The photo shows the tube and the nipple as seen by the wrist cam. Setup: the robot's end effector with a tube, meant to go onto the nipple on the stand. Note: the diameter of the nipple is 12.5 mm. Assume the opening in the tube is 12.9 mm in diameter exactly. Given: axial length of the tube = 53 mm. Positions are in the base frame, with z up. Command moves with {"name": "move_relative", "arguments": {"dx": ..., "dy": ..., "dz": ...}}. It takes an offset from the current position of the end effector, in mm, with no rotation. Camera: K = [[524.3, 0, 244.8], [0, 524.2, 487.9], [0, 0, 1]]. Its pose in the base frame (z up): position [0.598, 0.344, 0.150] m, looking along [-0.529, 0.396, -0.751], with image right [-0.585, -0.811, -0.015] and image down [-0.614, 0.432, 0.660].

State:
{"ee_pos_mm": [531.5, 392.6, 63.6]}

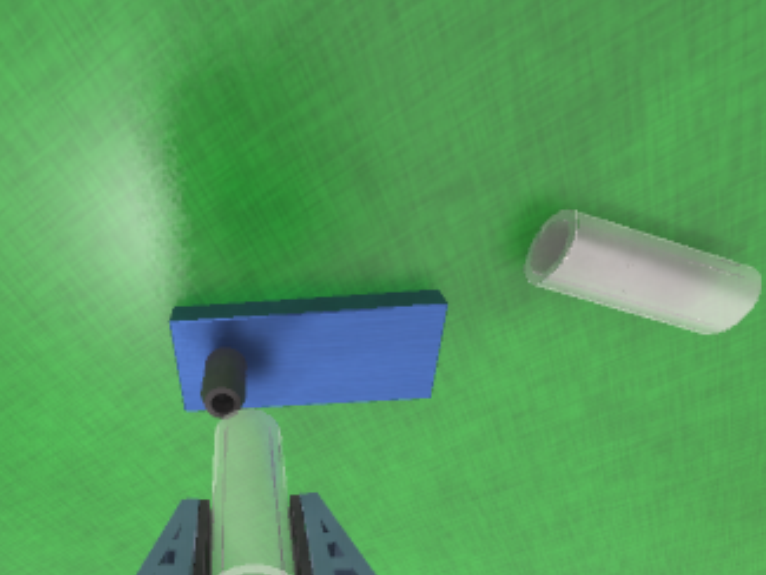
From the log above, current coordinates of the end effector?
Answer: [531.5, 392.6, 63.6]
